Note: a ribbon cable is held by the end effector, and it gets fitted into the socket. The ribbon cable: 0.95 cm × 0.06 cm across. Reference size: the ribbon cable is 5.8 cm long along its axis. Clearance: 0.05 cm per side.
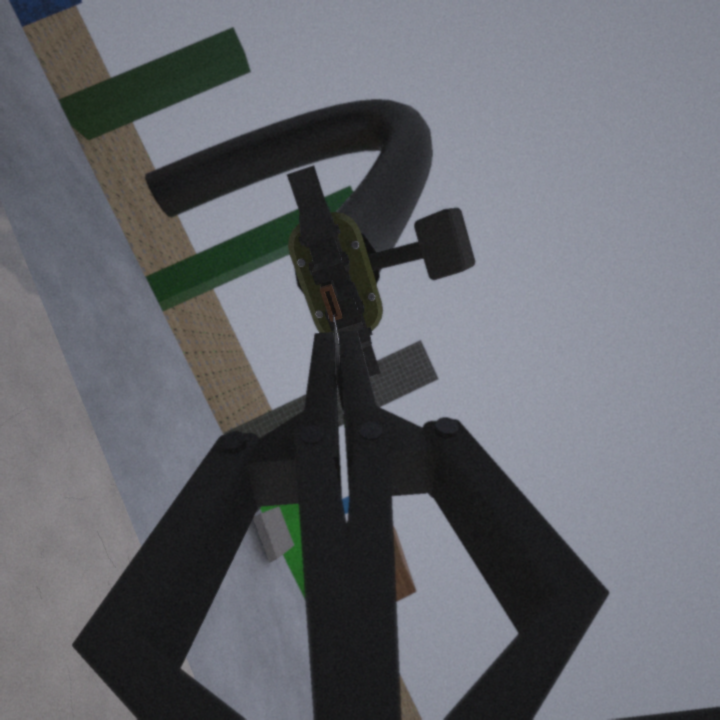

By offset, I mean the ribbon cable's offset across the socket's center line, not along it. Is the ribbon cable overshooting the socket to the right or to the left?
right
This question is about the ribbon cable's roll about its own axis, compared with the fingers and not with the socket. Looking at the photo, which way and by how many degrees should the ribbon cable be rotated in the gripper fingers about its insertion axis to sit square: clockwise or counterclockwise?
clockwise, 7°
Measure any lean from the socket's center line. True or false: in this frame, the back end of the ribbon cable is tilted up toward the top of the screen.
False
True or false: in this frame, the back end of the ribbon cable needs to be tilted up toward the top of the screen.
True
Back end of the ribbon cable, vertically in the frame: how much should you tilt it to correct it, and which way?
2°, up
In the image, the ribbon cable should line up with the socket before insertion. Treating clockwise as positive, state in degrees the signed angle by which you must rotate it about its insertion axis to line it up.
-8°
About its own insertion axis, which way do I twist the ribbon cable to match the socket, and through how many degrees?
Counterclockwise, through 8 degrees.
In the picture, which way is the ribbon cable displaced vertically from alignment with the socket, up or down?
Down
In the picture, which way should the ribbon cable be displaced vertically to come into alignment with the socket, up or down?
Up
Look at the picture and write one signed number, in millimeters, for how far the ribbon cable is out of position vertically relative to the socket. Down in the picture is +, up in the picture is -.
+5.3 mm
